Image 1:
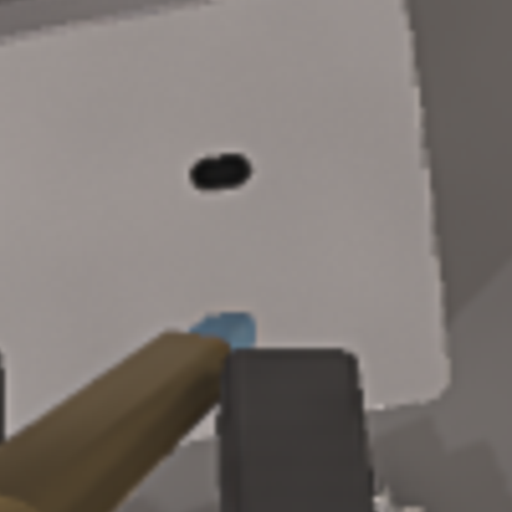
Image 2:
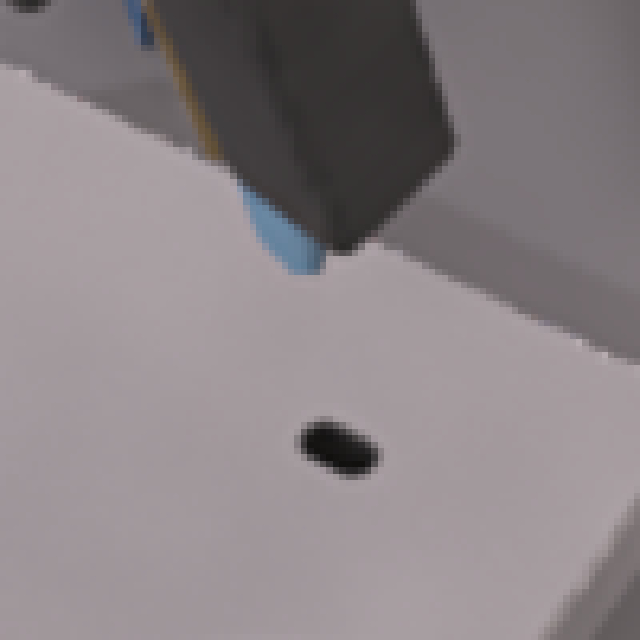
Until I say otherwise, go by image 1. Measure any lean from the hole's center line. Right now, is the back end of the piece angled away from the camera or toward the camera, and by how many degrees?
Toward the camera, 12 degrees
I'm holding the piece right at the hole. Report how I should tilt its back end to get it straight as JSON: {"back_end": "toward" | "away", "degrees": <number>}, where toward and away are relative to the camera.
{"back_end": "away", "degrees": 12}
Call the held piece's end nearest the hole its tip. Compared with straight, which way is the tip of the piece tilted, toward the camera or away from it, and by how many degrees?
Away from the camera, 12°
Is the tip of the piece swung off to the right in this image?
Yes.
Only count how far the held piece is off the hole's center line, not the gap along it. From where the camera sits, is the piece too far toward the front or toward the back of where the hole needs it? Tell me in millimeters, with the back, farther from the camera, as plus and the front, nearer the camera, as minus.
+3.0 mm
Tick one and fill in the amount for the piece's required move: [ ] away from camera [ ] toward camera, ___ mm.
Toward camera, 3.0 mm
